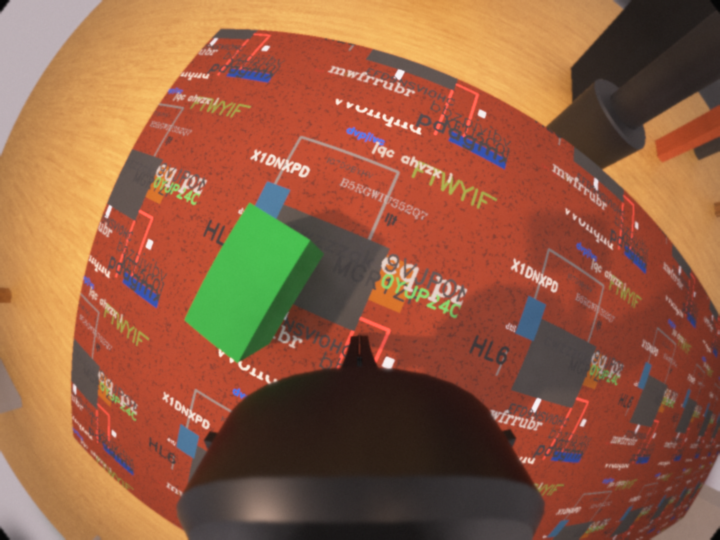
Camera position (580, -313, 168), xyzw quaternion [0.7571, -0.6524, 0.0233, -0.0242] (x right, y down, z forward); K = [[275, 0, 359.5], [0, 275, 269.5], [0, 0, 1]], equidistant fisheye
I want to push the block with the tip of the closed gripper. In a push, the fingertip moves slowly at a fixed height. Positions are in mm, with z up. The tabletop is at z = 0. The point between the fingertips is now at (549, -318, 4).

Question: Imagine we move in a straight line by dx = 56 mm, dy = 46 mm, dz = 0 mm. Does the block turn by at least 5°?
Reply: Yes
